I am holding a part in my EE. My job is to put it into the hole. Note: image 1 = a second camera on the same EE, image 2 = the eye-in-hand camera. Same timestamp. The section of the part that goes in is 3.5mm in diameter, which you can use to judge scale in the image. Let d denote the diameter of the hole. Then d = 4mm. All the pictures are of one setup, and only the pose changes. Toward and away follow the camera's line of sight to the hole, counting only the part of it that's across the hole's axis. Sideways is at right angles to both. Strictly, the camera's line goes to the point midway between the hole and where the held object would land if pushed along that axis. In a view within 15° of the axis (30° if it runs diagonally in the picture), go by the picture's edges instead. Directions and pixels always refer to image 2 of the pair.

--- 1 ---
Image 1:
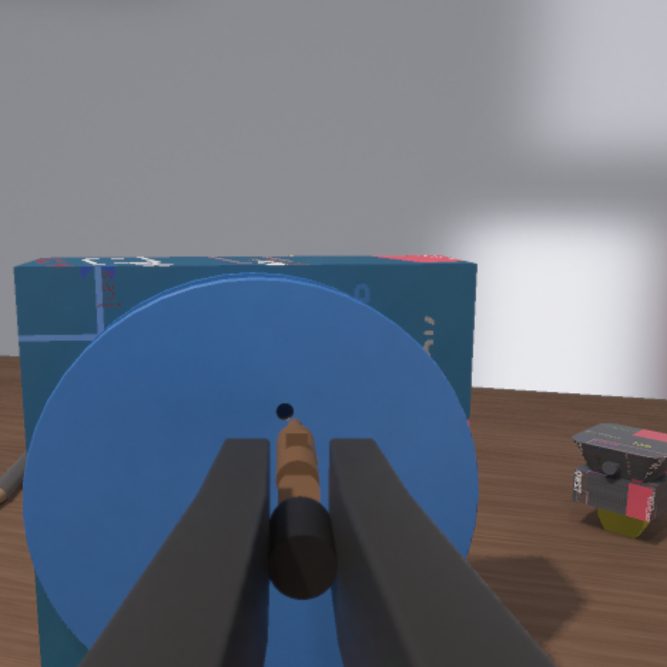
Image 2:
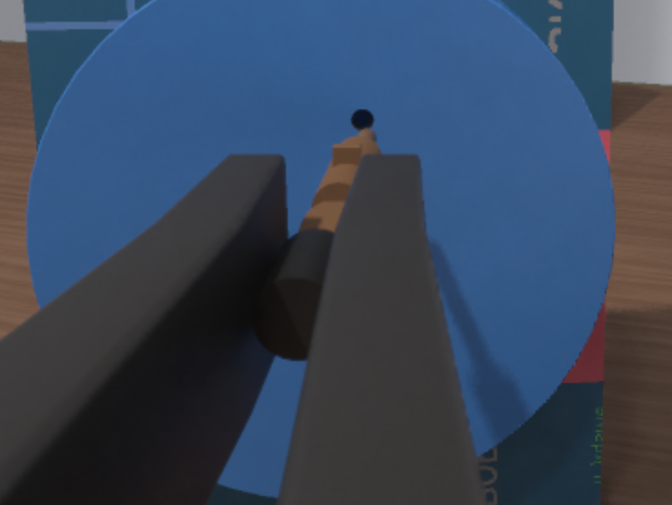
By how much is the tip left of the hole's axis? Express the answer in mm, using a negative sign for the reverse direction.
-1.1
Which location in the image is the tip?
(367,137)

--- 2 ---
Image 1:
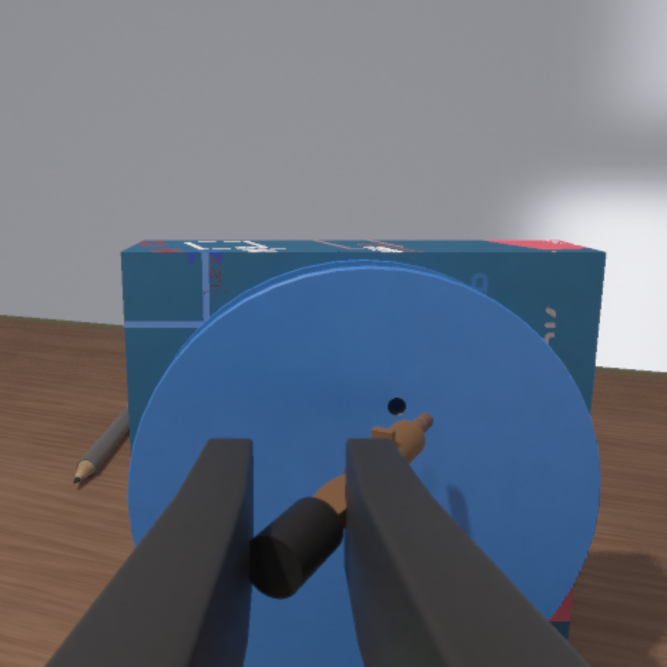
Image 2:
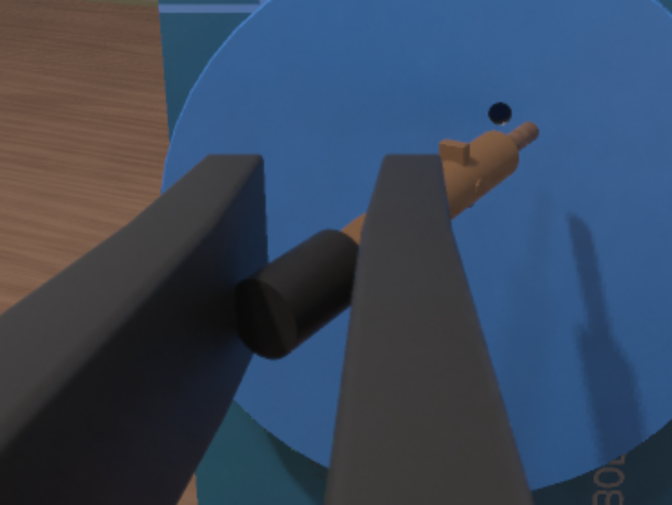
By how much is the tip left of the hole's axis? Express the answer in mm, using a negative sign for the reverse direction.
-5.0
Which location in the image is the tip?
(530,130)

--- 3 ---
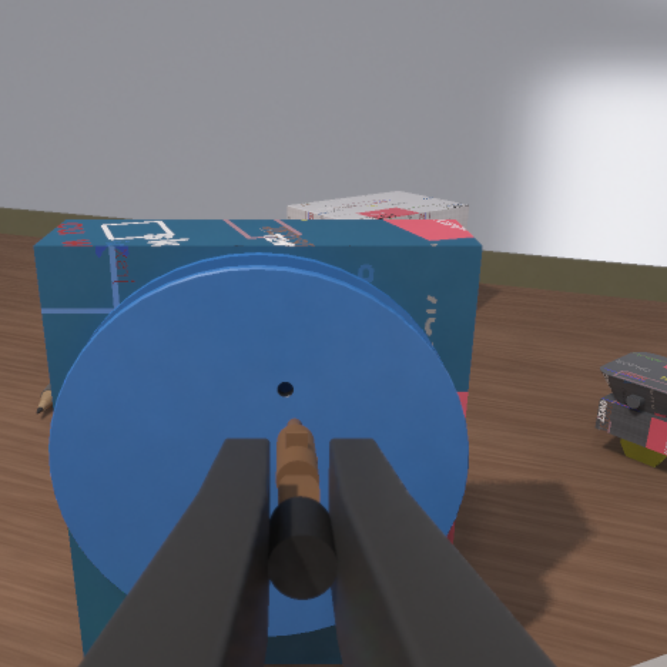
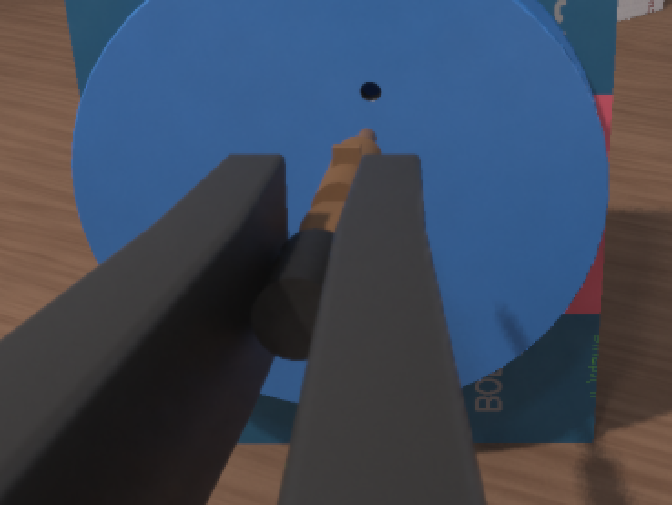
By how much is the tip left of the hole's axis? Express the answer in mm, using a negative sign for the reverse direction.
-1.3
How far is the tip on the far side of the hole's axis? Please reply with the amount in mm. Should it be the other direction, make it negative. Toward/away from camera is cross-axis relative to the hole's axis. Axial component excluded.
-2.6
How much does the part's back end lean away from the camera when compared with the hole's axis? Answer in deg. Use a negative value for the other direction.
-10
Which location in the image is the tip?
(367,137)

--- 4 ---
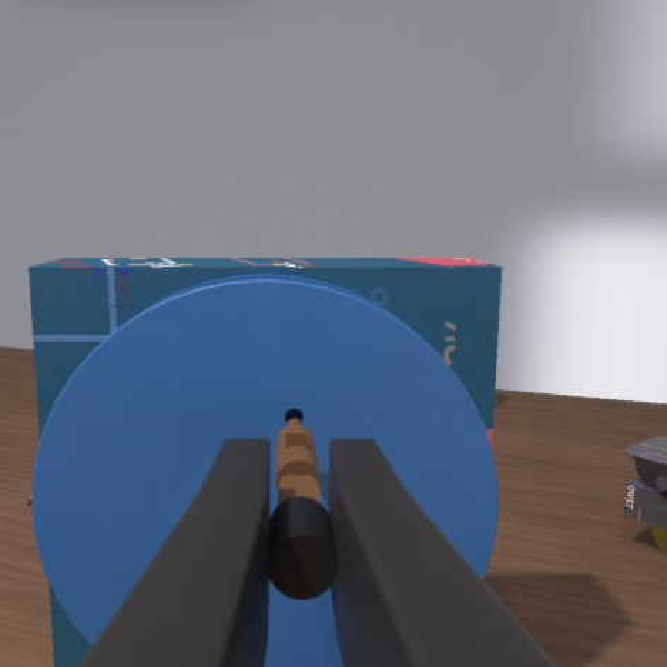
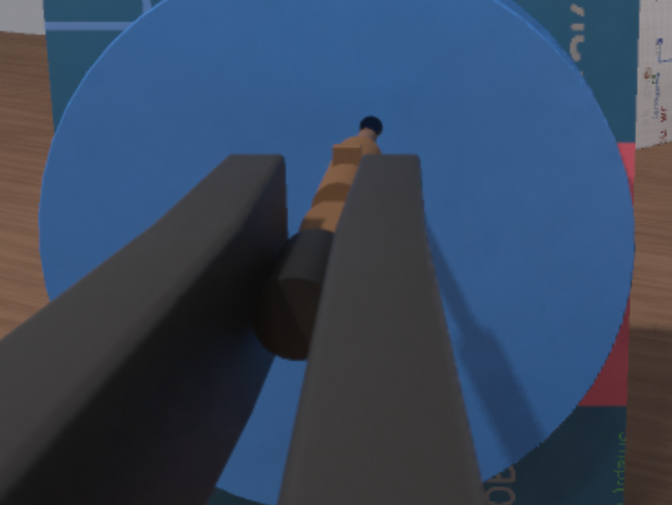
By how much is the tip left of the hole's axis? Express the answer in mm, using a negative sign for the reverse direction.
0.0
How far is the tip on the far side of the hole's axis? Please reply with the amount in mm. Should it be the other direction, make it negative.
0.0
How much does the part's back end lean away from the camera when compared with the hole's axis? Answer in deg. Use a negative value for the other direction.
0
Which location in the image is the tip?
(367,137)
